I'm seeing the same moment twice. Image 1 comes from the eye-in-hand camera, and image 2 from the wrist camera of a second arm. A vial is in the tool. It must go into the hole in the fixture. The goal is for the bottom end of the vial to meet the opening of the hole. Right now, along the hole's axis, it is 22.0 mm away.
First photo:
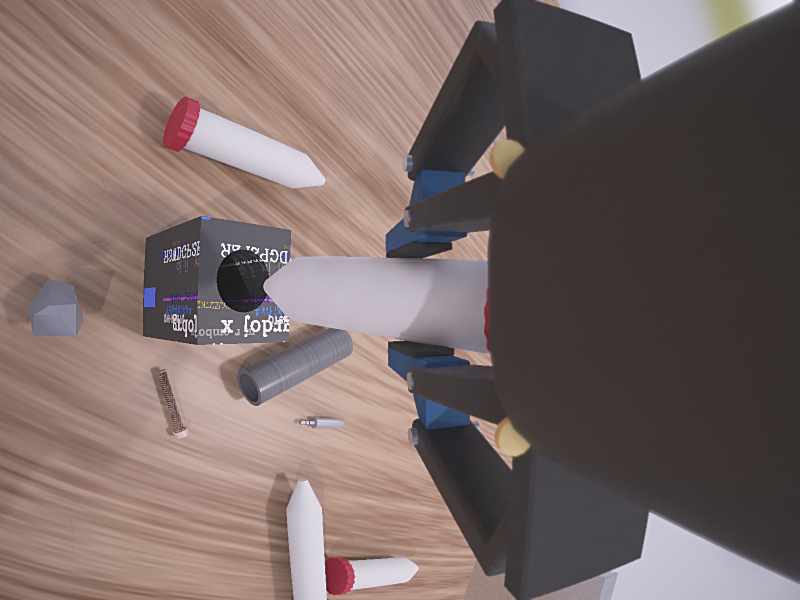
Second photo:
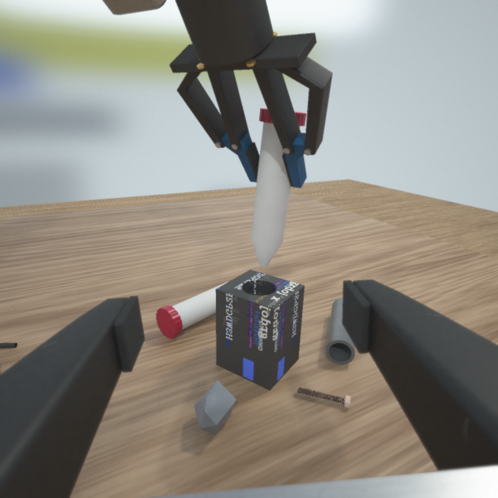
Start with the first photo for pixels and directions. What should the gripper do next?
Swing the vial's back end 5 degrees toward the top of the picture, pivoting on its tip. Move the vial 3.4 mm toward the top of the picture. Then guide it straight in.
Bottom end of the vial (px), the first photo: [269, 286]
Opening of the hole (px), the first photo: [243, 280]
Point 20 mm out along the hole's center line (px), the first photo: [266, 278]
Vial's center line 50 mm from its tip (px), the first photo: [347, 293]
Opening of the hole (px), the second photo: [259, 287]
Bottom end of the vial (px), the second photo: [263, 265]
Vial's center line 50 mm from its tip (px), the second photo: [270, 208]
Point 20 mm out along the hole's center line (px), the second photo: [259, 266]
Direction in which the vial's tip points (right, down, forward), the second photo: [-0.10, 0.92, 0.38]
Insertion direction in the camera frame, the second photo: [-0.02, 0.94, 0.34]
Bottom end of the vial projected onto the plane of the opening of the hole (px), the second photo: [262, 288]
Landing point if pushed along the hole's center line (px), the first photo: [244, 287]
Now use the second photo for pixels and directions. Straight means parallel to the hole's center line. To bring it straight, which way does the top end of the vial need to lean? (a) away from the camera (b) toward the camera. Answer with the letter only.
a
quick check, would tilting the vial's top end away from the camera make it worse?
no
